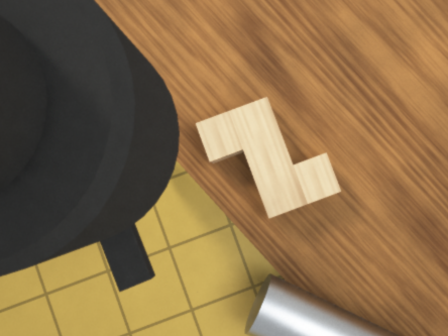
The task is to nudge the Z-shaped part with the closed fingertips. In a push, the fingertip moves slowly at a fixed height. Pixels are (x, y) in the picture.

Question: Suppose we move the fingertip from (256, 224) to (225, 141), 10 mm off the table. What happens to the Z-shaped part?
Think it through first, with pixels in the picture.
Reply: In the picture, it goes mostly up.
The center of mass is at (267, 158).
The push's line passes left of the center of mass.
Pushing up, left of the center of mass, turns it clockwise.
Answer: It slides, and turns clockwise by about 15° (seen from above).
